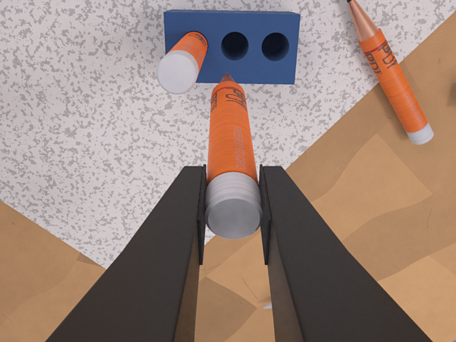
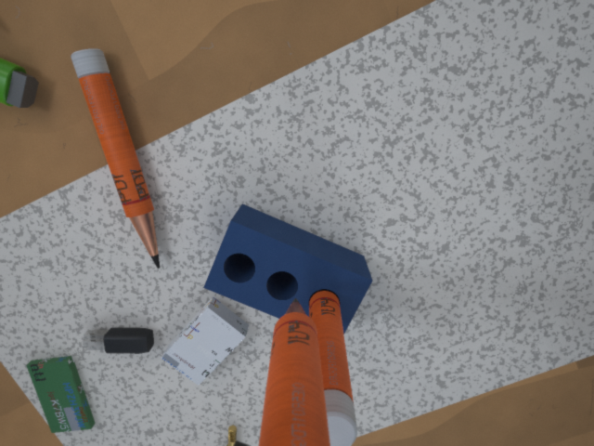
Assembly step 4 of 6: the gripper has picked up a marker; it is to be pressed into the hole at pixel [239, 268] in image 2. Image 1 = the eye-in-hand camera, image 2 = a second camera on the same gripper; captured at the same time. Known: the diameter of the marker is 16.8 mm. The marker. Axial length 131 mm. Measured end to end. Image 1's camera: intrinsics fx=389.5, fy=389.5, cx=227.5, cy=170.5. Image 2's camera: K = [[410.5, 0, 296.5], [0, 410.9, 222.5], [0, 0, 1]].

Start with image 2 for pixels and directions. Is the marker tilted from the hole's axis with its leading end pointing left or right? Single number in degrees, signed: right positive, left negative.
0
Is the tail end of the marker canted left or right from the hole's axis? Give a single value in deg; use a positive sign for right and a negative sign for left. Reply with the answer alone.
0
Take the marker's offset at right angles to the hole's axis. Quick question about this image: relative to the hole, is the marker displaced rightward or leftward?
It's displaced rightward.
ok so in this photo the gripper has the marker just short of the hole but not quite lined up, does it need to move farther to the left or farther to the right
farther to the left
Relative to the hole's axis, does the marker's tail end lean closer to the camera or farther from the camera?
closer
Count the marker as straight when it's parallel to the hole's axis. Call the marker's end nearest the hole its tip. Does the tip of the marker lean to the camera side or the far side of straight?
It leans to the far side, by 7°.
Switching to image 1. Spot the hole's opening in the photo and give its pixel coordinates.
(275, 47)
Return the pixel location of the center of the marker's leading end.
(227, 73)
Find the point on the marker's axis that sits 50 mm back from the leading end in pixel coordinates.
(228, 108)
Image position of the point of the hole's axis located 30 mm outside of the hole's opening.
(281, 54)
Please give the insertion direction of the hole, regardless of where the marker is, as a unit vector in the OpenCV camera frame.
[0.00, -0.42, 0.91]
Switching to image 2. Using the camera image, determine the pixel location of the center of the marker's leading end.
(295, 300)
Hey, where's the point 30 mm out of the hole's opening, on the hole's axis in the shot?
(229, 292)
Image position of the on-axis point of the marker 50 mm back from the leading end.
(295, 348)
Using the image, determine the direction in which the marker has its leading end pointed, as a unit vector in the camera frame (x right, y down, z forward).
[0.00, -0.16, 0.99]
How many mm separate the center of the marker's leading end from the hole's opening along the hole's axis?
33 mm
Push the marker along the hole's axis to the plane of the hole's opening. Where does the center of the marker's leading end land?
(297, 272)
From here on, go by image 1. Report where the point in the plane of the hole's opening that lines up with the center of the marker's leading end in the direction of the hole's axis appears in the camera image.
(227, 63)
